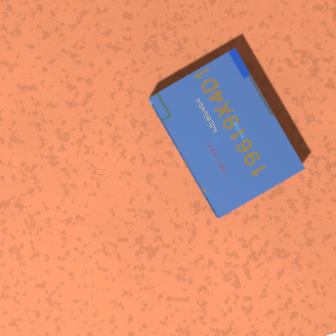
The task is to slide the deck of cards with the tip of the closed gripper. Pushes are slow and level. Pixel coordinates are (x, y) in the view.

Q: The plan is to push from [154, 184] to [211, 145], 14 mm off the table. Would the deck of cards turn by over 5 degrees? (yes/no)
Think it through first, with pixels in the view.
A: In the view, it goes mostly right.
The center of mass is at [225, 133].
The push's line passes through the center of mass.
Pushing right, through the center of mass, slides it with almost no turn.
Answer: no
